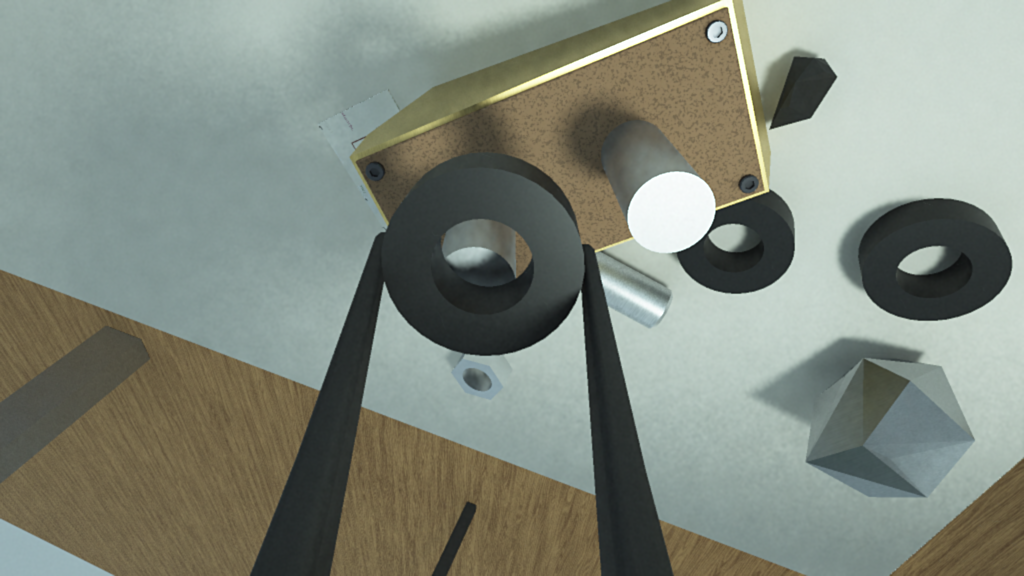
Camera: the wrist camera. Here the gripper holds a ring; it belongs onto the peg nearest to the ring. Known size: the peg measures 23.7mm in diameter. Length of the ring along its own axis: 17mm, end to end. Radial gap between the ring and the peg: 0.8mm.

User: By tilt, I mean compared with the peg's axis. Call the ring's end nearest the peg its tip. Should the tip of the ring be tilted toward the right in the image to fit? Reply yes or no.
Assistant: no
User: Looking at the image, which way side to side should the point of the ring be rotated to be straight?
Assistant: Left
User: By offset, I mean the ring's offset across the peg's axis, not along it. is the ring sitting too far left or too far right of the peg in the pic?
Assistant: too far right
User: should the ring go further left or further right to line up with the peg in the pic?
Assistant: further left
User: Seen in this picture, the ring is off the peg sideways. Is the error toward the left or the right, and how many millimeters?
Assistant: Toward the right, 2.3 mm
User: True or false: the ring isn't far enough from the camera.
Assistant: True
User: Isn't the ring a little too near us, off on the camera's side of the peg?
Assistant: Yes
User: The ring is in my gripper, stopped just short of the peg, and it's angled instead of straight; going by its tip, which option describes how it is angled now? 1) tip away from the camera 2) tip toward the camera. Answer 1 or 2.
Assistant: 1
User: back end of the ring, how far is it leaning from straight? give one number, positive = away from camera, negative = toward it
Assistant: -5°
